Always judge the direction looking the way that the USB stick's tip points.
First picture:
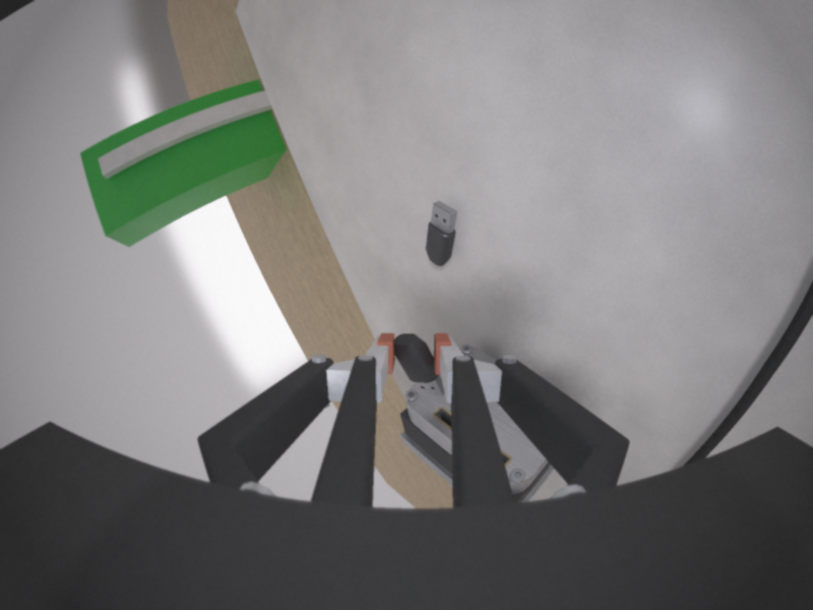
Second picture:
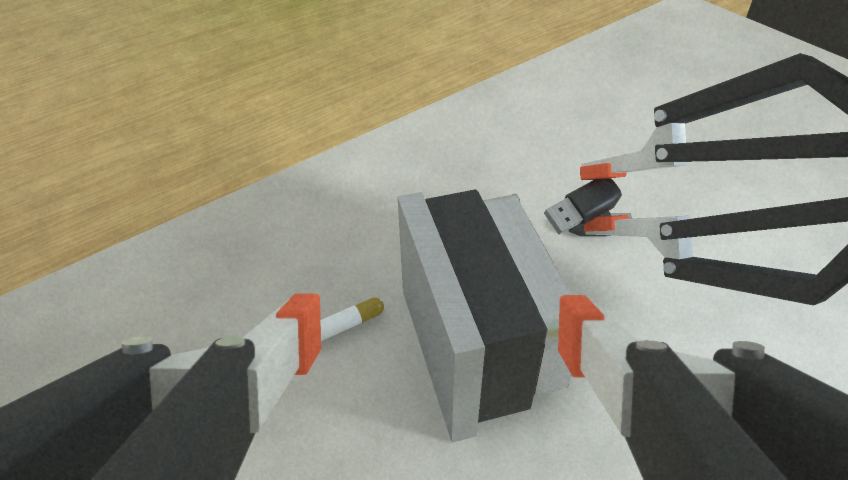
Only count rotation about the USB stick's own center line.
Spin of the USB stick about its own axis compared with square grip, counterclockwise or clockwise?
clockwise
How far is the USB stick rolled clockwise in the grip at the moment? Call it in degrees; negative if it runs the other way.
24
